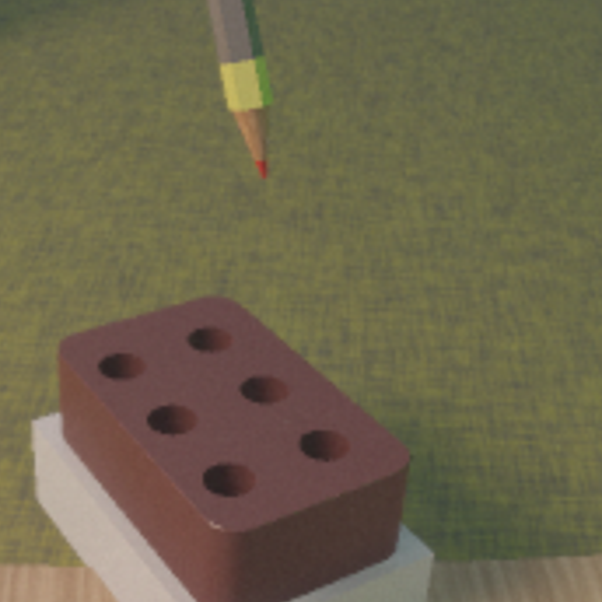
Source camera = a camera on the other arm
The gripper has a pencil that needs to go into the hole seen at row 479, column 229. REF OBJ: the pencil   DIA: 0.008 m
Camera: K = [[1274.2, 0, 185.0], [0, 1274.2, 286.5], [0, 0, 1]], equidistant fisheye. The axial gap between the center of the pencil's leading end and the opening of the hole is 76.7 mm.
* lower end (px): (264, 177)
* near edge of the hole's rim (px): (228, 496)
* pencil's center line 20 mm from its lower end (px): (243, 68)
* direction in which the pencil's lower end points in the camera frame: [0.20, 0.95, 0.24]
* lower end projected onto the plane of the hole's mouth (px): (247, 507)
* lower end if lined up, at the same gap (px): (242, 156)
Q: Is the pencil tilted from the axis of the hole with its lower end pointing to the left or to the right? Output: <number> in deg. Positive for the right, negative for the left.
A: 13
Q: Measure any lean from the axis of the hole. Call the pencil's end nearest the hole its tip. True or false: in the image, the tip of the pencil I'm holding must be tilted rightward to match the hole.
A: False
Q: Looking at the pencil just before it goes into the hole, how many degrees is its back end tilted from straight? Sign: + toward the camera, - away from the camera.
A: -15°
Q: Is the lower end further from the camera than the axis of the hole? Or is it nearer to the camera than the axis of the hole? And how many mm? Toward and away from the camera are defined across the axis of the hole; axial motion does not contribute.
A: 9.1 mm nearer
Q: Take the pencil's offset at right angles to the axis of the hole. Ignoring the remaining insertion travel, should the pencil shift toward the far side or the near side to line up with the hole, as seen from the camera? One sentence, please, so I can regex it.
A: It should shift toward the far side.
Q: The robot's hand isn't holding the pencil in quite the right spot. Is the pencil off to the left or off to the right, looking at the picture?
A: It's off to the right.
